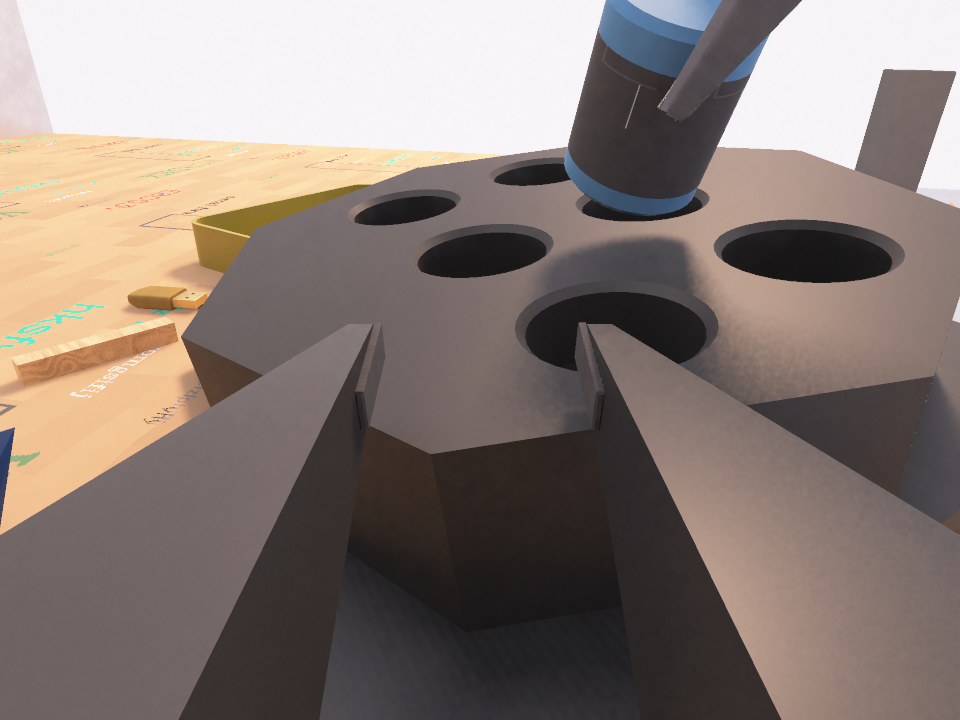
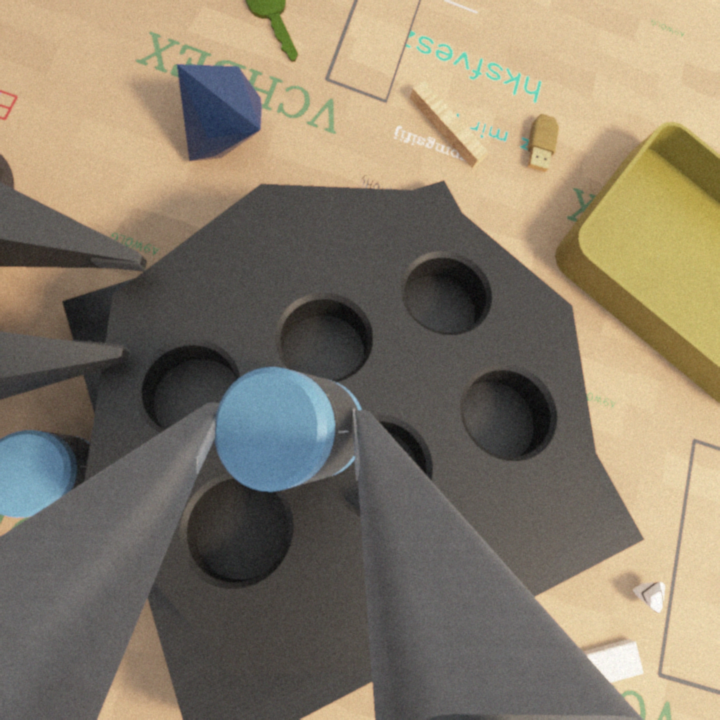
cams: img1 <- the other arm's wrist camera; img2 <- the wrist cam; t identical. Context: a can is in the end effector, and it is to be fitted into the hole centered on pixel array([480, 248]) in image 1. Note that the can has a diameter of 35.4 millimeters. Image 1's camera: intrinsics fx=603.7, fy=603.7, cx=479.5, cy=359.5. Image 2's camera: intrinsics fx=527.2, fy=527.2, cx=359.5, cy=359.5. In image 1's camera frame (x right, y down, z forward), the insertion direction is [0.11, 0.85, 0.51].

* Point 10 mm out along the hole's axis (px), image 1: (476, 213)
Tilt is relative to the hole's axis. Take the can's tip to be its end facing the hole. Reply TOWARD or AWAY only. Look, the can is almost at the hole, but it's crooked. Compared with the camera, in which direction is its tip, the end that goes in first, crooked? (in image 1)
AWAY
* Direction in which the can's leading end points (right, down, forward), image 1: [-0.12, 0.63, 0.77]
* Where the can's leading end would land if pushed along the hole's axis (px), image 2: (318, 435)
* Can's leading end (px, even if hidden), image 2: (319, 427)
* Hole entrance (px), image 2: (324, 336)
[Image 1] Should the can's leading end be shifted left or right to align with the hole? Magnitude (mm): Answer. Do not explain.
Left, 40.6 mm
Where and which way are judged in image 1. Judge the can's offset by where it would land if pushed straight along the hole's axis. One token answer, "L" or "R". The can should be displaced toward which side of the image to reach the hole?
L
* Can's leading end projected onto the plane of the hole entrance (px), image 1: (626, 229)
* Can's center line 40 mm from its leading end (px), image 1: (684, 20)
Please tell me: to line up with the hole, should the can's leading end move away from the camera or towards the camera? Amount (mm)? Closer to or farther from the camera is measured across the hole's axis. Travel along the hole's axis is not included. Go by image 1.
Towards, 5.7 mm
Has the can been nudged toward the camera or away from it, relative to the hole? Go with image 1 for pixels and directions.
Away from it
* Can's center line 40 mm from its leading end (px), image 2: (271, 428)
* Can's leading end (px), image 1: (627, 179)
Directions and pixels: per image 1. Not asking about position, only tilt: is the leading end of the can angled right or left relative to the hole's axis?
Left
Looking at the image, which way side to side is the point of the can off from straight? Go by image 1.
Left
